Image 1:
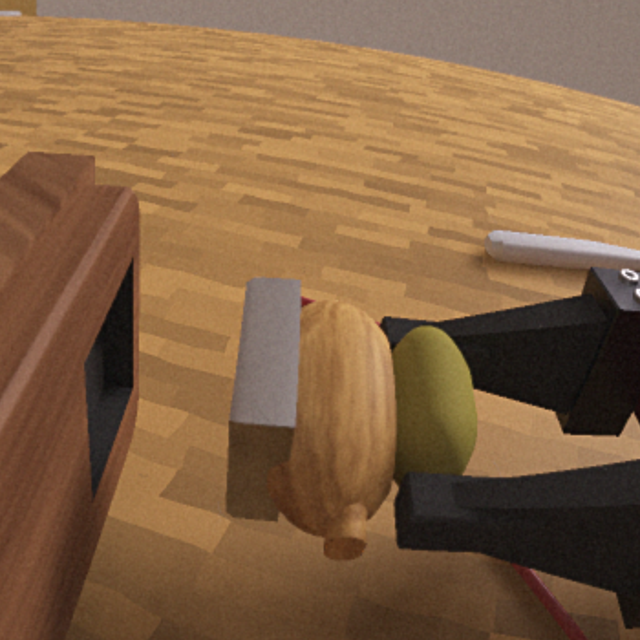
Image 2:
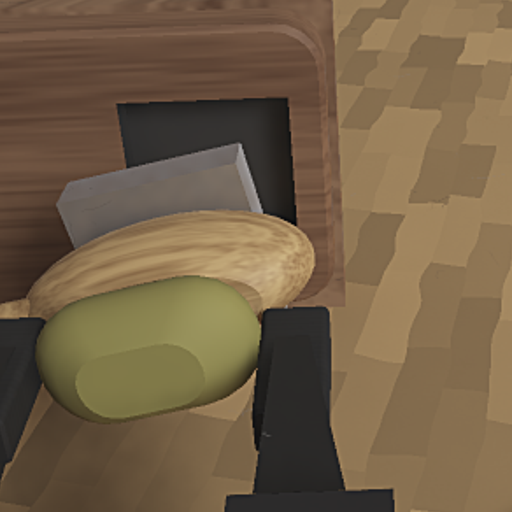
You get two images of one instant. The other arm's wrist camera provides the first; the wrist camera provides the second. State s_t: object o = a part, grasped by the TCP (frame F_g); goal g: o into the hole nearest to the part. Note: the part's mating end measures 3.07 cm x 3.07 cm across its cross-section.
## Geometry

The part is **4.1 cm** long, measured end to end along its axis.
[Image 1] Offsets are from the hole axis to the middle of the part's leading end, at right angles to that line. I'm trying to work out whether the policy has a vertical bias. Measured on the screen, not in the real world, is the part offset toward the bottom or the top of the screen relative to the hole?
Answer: Bottom

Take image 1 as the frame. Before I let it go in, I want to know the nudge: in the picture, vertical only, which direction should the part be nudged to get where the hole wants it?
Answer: Up

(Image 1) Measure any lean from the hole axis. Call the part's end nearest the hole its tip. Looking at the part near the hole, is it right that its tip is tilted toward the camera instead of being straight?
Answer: No

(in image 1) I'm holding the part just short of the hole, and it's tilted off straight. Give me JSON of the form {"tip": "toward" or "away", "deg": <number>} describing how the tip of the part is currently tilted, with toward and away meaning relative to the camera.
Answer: {"tip": "away", "deg": 2}

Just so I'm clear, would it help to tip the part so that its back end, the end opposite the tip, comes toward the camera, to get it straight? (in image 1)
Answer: No

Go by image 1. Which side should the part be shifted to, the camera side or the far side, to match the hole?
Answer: The far side, 2.4 mm.

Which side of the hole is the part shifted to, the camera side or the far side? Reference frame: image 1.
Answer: The camera side, 2.4 mm.

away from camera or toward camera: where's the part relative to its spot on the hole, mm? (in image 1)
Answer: toward camera, 2.4 mm

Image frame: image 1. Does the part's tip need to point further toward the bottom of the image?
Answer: No

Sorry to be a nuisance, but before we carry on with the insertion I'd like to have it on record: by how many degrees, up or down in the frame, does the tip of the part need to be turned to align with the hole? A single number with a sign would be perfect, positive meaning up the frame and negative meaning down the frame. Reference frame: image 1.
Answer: +2°

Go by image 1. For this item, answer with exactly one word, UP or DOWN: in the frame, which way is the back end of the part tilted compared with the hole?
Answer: UP
